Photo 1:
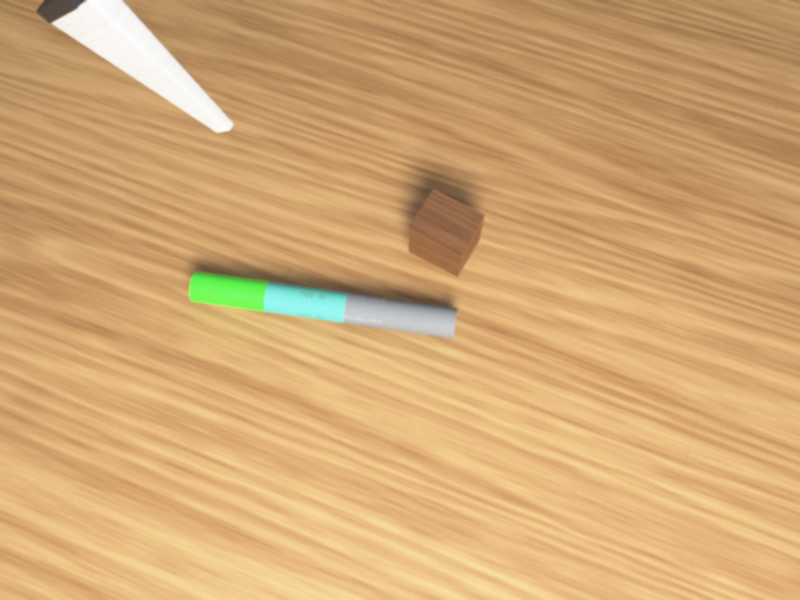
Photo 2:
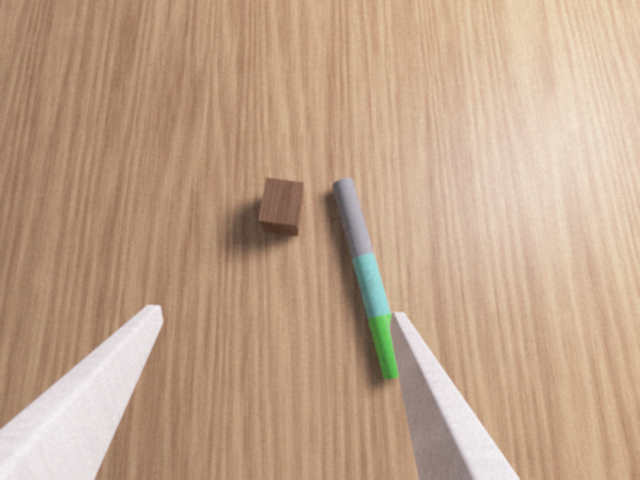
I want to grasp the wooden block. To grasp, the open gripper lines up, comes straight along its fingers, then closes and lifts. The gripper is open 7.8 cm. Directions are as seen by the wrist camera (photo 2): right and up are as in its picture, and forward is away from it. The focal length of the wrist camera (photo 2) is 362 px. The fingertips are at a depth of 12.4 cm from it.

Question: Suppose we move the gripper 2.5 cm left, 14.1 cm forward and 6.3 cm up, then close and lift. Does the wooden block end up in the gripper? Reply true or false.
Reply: true

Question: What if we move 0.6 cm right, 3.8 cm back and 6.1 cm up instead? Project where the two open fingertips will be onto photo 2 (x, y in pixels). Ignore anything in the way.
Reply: (114, 85) and (446, 101)

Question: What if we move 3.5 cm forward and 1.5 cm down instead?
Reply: (196, 331) and (374, 336)

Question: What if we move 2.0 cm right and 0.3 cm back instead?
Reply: (219, 315) and (452, 322)

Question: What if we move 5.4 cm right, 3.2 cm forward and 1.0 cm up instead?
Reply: (321, 275) and (500, 281)

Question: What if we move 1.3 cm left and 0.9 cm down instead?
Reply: (123, 340) and (353, 346)

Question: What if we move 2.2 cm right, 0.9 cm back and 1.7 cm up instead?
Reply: (219, 265) and (465, 273)

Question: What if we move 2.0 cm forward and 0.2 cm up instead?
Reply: (183, 298) and (380, 304)
